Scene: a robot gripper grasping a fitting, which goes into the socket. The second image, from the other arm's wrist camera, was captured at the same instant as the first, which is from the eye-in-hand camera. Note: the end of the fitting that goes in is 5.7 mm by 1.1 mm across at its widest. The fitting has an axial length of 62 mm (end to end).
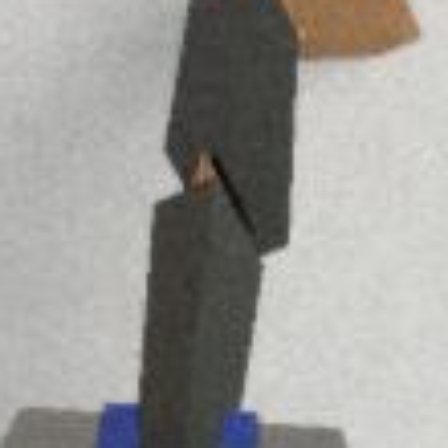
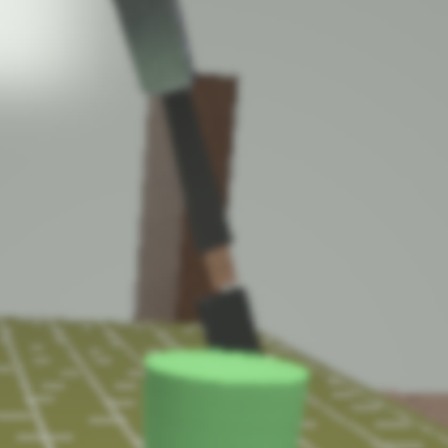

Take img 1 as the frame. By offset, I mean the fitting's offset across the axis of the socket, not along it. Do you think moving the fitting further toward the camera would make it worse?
Yes

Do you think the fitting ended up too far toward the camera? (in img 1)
Yes

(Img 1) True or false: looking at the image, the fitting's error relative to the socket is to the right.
False
